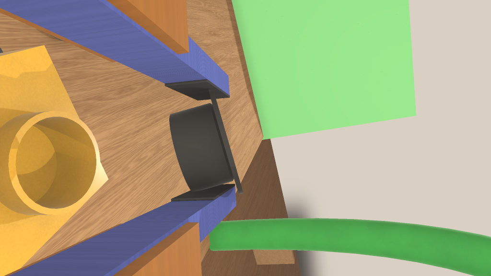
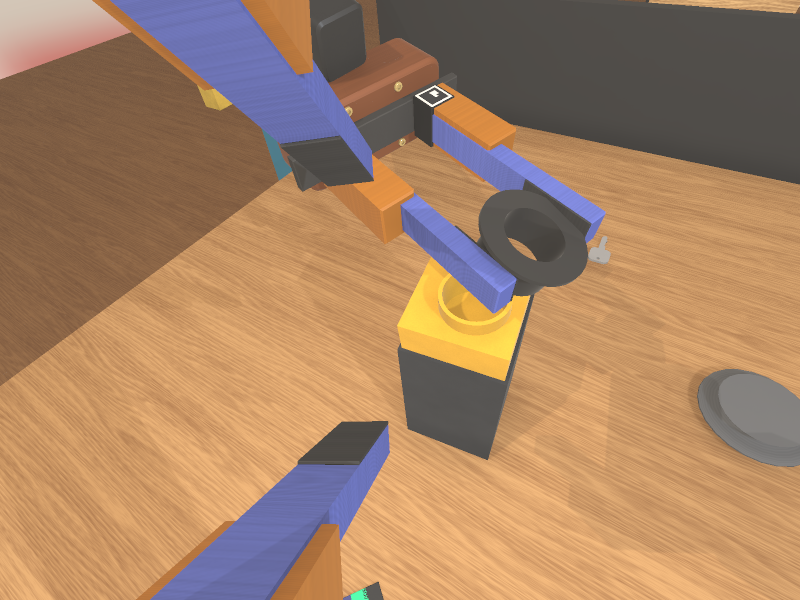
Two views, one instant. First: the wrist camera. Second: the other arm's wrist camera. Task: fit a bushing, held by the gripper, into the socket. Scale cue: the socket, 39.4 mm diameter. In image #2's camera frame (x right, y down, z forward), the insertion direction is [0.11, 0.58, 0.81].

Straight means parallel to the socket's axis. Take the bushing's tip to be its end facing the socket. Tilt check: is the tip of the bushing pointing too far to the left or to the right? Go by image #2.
left
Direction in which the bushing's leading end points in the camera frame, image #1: [-0.96, 0.28, -0.06]
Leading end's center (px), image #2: (511, 261)
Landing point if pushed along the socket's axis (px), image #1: (98, 158)
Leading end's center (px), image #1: (183, 153)
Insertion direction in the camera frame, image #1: [-0.97, 0.06, 0.24]
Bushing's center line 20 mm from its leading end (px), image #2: (533, 236)
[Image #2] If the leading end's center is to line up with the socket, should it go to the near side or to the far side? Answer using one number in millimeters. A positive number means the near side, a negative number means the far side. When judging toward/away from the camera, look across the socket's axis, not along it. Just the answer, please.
-13.2
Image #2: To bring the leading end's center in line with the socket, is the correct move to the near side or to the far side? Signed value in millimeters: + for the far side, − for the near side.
+13.2
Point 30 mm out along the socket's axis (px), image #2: (477, 260)
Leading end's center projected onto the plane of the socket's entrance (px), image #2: (502, 315)
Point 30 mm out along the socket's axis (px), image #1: (122, 158)
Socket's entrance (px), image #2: (475, 293)
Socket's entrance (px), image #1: (62, 162)
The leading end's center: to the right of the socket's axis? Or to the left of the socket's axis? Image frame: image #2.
Right
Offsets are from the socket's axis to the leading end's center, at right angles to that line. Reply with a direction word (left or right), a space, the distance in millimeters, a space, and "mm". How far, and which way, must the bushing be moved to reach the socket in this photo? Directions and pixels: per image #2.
left 16.6 mm
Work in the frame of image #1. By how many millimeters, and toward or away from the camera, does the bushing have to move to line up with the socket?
21.2 mm toward the camera.
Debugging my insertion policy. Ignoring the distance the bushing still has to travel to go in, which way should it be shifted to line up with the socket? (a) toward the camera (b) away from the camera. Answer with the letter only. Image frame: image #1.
a
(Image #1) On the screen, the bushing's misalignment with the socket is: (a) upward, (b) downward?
(a) upward
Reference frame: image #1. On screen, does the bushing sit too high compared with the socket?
Yes
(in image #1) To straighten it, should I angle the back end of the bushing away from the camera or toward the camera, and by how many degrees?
Toward the camera, 17 degrees
